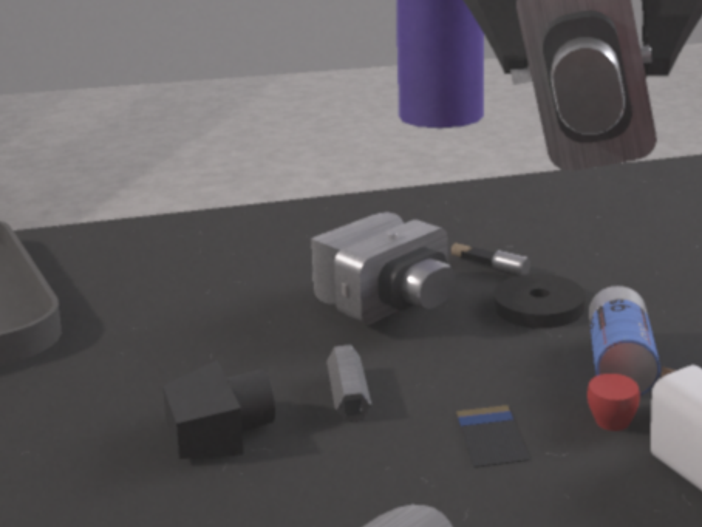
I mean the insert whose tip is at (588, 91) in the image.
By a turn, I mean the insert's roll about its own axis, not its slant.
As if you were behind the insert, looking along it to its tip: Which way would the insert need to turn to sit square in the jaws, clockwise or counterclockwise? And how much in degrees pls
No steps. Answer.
counterclockwise, 11.9 deg

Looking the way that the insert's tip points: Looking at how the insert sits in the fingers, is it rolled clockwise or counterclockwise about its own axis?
clockwise

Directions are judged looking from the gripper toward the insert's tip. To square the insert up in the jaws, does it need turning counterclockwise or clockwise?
counterclockwise

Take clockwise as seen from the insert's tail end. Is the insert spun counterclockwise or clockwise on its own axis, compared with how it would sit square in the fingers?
clockwise
